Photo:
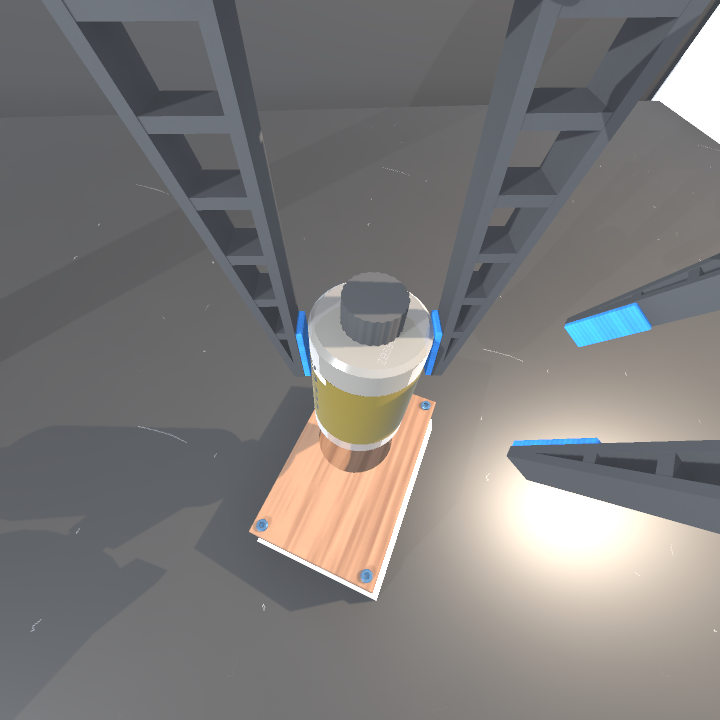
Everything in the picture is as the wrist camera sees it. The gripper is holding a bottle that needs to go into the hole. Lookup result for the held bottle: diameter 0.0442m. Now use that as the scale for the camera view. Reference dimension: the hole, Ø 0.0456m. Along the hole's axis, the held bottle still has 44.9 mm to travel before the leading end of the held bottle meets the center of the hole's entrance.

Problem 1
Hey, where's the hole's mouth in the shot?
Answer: [355, 436]
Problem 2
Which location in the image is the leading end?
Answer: [358, 410]
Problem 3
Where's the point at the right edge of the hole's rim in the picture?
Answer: [391, 434]
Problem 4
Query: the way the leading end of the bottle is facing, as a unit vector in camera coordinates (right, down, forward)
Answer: [-0.07, 0.56, 0.83]
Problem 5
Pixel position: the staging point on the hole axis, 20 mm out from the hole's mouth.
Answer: [354, 422]
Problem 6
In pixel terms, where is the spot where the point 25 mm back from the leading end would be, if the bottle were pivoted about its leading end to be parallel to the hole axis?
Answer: [358, 386]
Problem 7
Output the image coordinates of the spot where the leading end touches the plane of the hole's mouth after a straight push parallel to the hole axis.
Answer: [359, 442]
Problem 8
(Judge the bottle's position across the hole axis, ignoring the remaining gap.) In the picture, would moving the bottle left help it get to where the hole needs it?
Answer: Yes
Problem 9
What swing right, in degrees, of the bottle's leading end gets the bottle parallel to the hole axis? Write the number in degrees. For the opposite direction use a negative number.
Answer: 4.1
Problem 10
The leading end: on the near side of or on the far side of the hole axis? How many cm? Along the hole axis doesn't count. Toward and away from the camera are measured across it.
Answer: 0.4 cm to the near side
